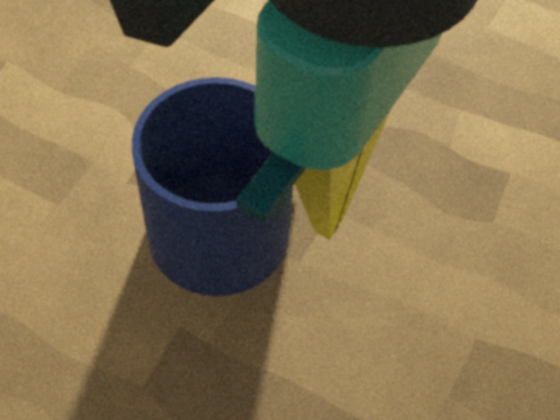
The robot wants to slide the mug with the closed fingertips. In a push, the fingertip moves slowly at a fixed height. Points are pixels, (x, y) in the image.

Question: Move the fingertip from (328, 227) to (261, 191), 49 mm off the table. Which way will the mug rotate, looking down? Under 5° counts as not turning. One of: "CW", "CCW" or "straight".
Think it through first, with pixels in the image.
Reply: In the image, it goes mostly left.
The center of mass is at (225, 188). Projected to the push's height, it's at (224, 170).
The push's line passes through the center of mass.
Pushing left, through the center of mass, slides it with almost no turn.
Answer: straight
